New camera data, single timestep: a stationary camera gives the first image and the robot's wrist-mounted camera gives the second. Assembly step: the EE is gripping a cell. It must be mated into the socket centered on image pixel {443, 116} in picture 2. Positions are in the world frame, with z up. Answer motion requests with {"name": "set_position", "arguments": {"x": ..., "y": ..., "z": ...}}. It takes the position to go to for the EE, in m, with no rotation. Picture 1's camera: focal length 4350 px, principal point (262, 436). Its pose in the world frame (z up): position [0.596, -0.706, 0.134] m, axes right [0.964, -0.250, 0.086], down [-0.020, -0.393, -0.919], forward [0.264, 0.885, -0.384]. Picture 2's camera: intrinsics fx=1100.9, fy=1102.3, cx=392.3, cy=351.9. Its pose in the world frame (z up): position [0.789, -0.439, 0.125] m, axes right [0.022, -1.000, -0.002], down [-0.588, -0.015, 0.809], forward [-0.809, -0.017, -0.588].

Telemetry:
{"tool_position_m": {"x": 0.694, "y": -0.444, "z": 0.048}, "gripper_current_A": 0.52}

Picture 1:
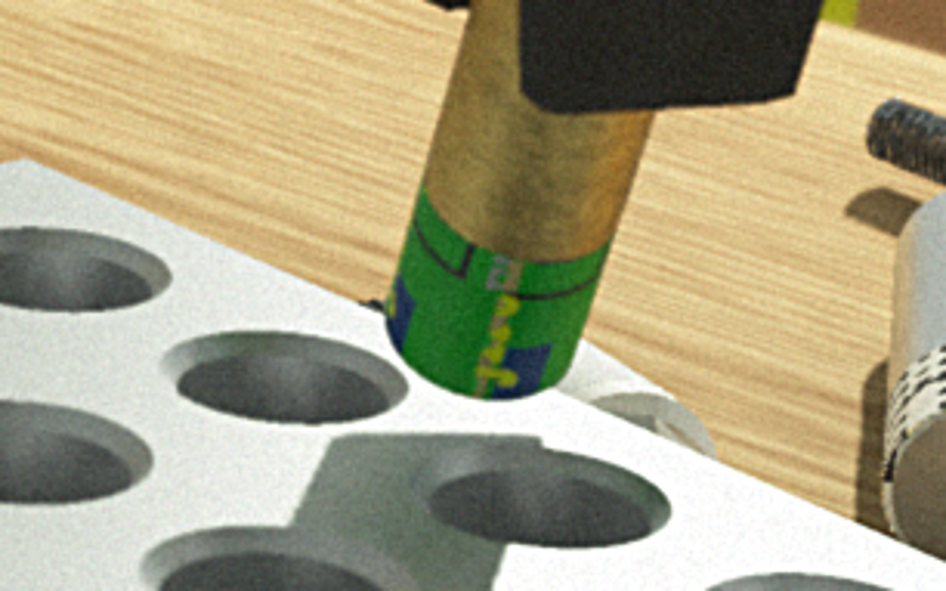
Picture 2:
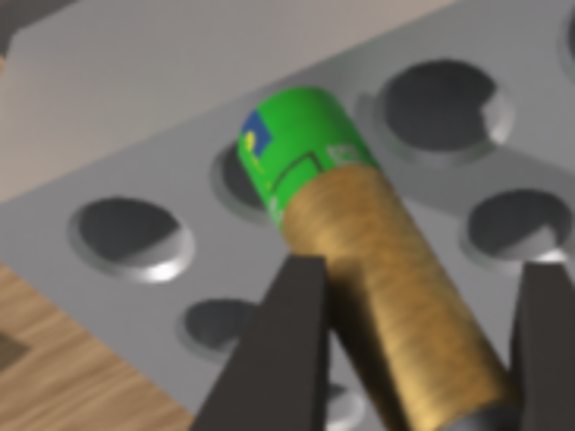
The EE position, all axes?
{"x": 0.694, "y": -0.444, "z": 0.048}
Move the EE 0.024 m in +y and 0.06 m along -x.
{"name": "set_position", "arguments": {"x": 0.634, "y": -0.420, "z": 0.048}}
